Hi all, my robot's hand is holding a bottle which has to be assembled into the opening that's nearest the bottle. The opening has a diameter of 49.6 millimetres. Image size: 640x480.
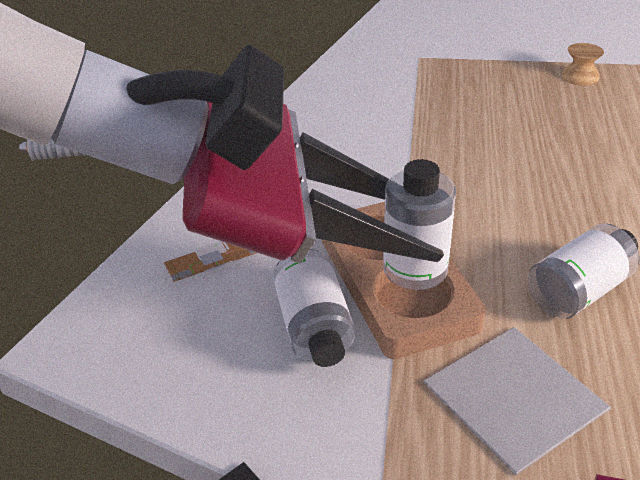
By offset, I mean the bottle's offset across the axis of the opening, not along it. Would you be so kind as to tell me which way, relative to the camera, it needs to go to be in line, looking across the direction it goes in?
Away from the camera
